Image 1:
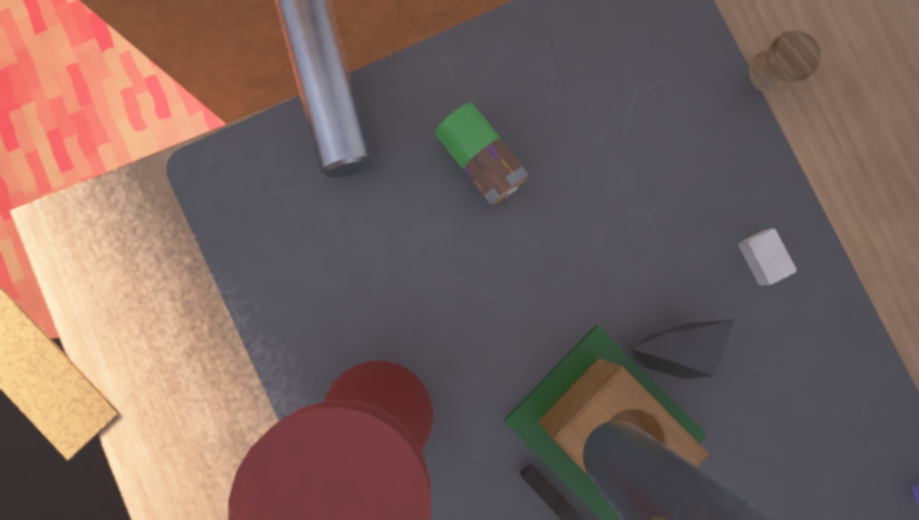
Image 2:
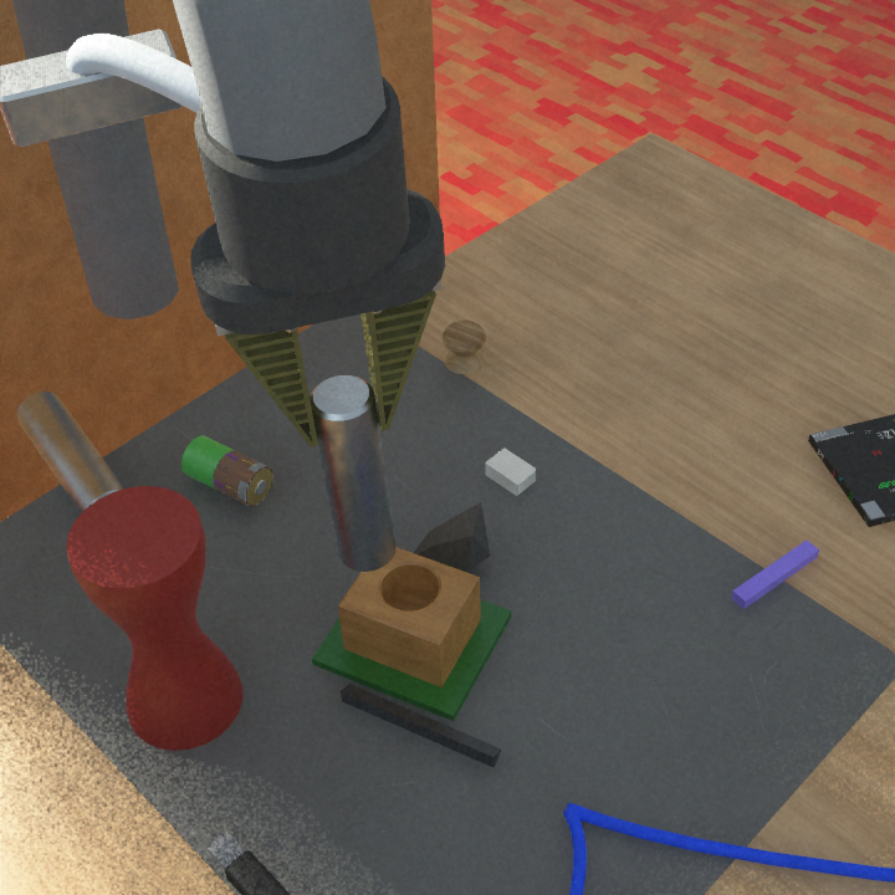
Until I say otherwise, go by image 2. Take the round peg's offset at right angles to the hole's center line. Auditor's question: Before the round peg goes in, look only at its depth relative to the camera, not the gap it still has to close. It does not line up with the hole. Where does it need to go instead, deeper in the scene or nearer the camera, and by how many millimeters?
Deeper in the scene, 1.2 mm

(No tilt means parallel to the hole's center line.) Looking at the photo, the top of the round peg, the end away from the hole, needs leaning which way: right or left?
right

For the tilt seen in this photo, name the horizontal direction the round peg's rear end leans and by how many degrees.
Left, 2°

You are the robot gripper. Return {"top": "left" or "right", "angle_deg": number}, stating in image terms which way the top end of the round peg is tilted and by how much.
{"top": "left", "angle_deg": 2}

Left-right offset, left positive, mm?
19.6 mm
